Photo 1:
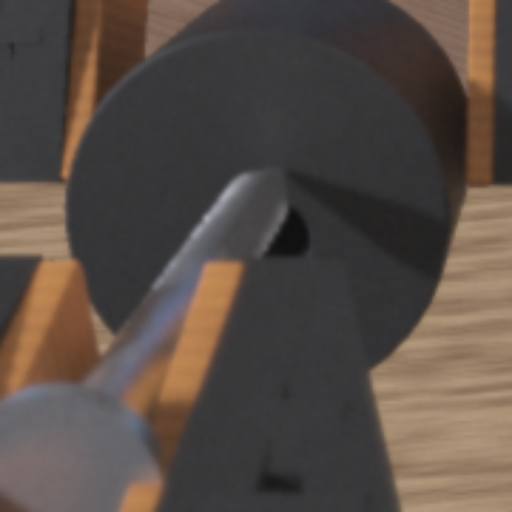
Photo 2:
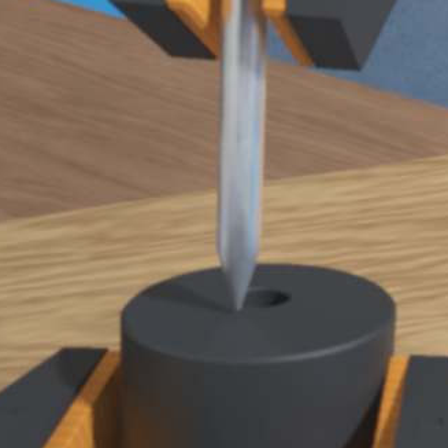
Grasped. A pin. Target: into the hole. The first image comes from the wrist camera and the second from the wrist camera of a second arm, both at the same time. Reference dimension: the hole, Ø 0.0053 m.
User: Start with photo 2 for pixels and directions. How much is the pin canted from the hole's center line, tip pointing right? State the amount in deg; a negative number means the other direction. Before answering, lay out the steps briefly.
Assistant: Tip at [237, 309]
20 mm back along its center line: [242, 88]
If it were straight, that would be at [242, 88]
The difference has a component of 0.0 px left
At about 12.15 px/mm, that's 0.0 / 12.15 = 0.0 mm
Its rear end leans asin(0.0 / 20) = 0° that way
Answer: 0

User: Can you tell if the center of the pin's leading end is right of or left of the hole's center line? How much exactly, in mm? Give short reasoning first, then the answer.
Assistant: Tip at [237, 309], hole at [261, 296]
Gap along the axis ≈ 0.5 mm
Pushed straight in, it lands at [237, 314]
Its miss has a component of 24.0 px left
Scale that way ≈ 11.14 px/mm
Offset = 24.0 / 11.14 = 2.2 mm
Answer: Left, 2.2 mm

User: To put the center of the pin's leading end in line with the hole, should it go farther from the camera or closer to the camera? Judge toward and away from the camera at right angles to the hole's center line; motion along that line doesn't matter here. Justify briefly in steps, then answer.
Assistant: Photo 2: tip at [237, 309], hole at [261, 296]
Photo 1: tip at [277, 171], hole at [268, 241]
Let g be the gap along the axis, d the offset away from photo 2's camera, and s the offset to the right in photo 2
s ≈ -2.2 mm
In photo 2 it looks -1.0 mm out along the axis: 0.94 g + 0.35 d + 0.01 s = -1.0
In photo 1 it looks -1.8 mm across the axis (right is positive): 0.74 d - 0.67 s = -1.8
Solving: g = 0.6 mm, d = -4.4 mm
Answer: Farther
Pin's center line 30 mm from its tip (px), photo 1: [122, 399]
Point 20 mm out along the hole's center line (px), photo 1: [177, 389]
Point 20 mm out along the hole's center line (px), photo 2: [267, 91]
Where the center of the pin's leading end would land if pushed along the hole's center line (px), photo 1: [279, 168]

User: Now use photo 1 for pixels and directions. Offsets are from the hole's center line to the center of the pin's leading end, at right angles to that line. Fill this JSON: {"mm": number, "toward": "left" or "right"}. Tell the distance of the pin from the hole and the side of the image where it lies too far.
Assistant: {"mm": 0.8, "toward": "right"}
